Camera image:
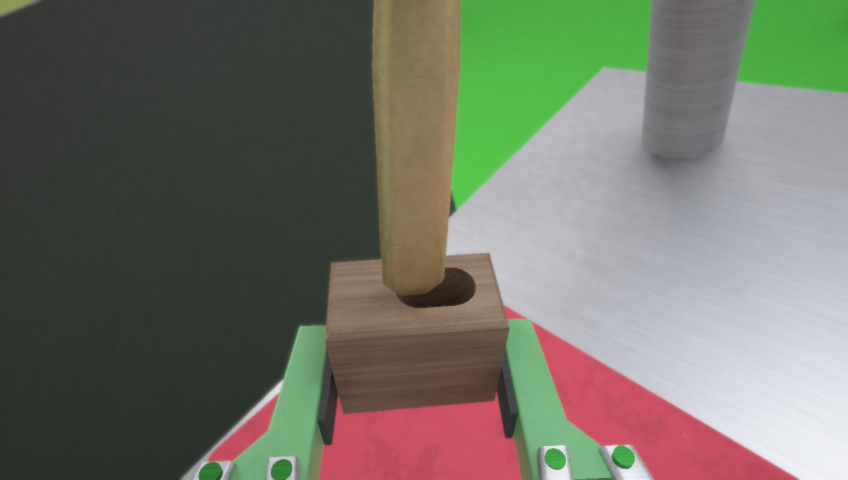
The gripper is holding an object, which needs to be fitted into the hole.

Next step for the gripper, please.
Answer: Roll the object 4 degrees clockwise, as seen from its rear end. Move the object 5.6 mm right and 2.2 mm farther from the camera. Then push it straight in.
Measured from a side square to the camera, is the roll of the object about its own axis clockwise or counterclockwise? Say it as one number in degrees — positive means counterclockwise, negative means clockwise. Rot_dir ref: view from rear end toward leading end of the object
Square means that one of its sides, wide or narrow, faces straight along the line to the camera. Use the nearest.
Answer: 9
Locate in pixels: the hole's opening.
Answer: [435, 286]
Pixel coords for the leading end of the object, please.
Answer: [413, 287]
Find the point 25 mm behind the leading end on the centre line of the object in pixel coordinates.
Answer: [414, 207]
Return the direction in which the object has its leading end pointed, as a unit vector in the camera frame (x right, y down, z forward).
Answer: [-0.03, 0.75, 0.66]
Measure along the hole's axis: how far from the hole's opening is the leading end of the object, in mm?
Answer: 2.1 mm
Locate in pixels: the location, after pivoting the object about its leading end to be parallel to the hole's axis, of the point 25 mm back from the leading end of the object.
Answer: [411, 209]
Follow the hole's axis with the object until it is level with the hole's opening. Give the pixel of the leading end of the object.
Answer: [413, 293]
